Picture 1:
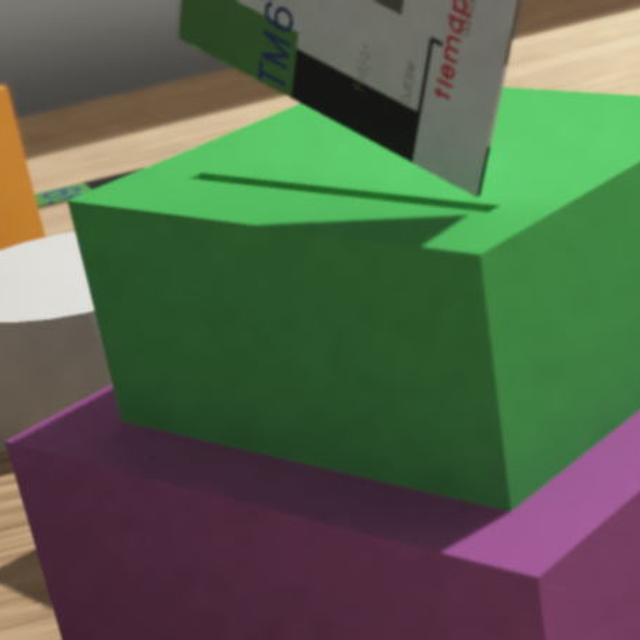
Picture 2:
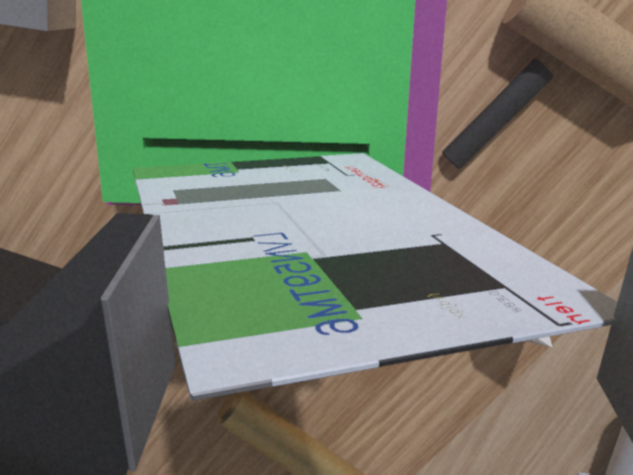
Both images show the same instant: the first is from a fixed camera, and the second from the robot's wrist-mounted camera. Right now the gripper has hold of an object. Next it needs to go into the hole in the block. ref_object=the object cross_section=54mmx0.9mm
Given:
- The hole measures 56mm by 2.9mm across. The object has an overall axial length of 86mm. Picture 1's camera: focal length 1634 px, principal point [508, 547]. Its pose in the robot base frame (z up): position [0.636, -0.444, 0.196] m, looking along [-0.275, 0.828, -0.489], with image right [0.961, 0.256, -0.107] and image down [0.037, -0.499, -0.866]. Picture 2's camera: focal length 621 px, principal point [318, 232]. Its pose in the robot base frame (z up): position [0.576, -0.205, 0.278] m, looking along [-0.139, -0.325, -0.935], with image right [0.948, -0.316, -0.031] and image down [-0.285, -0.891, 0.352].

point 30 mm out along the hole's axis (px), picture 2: [237, 179]
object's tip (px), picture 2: [254, 161]

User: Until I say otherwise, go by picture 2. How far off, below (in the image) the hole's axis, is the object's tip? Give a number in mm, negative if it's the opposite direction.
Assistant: 1.0

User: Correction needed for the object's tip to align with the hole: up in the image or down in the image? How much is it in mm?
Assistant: 1.0 mm up
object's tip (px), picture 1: [323, 114]
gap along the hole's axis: 11.4 mm
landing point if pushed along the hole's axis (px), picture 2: [260, 150]
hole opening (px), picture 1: [335, 191]
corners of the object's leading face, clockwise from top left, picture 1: [185, 42], [189, 41], [472, 192], [468, 194]
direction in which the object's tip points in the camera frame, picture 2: [-0.33, -0.34, 0.88]
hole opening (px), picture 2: [255, 146]
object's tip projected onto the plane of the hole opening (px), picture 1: [336, 194]
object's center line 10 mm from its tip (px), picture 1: [332, 47]
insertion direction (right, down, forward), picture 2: [0.03, -0.35, 0.94]

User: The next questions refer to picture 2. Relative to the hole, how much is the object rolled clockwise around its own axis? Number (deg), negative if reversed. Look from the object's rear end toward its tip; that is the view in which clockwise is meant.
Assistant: 0
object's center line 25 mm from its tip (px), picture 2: [285, 192]
